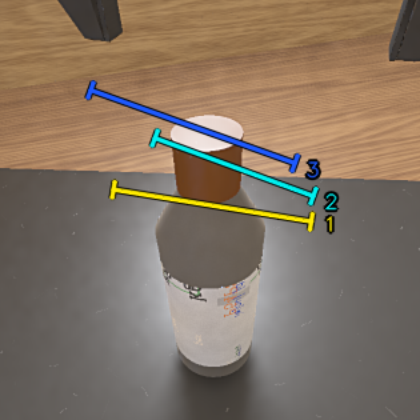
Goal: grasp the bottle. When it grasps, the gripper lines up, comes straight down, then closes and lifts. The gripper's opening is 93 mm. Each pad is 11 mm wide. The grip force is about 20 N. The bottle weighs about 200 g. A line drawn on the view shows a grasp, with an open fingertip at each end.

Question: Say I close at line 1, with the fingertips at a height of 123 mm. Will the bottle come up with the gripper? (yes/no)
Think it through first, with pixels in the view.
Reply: Open fingertips: [113, 189] and [311, 221]
Way in: clear.
The fingers overlap it by 32 mm from their tips.
Width at the pads: 35 mm
Once gripped, the pads press on it about 30° from head-on.
Weight: about 200 g
Center of mass: [212, 284], 2 mm horizontally from the middle of where it's gripped
The pads can hold that.
Answer: yes
